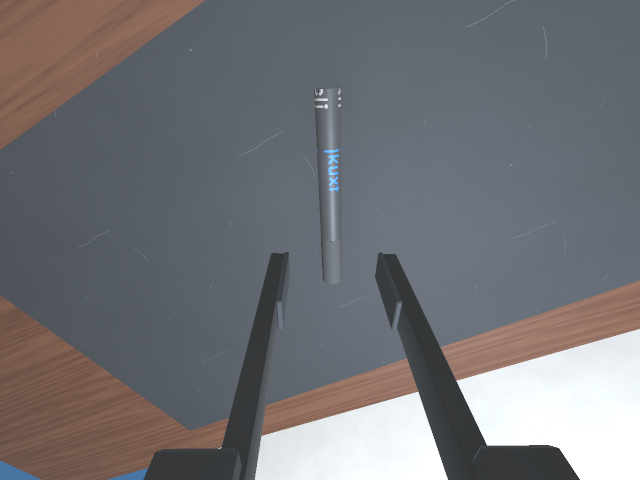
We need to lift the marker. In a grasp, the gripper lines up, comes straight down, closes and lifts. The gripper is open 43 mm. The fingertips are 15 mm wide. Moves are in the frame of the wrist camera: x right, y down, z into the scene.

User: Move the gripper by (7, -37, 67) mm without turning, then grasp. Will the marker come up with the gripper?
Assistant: Yes.

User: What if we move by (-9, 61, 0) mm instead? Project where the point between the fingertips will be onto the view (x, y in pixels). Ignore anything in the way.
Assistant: (315, 387)

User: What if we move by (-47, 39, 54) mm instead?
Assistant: (260, 313)
